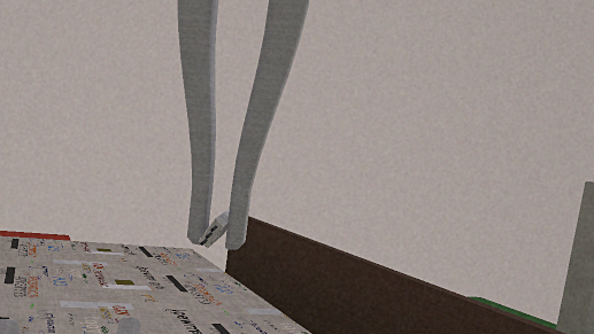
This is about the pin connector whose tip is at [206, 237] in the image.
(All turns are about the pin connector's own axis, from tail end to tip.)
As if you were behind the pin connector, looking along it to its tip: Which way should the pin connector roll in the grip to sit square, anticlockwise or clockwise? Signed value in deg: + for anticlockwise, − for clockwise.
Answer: -30
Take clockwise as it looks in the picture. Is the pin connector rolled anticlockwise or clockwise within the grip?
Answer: Clockwise
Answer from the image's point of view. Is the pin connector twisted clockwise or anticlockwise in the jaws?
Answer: Clockwise
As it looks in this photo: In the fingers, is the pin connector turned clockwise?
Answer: Yes
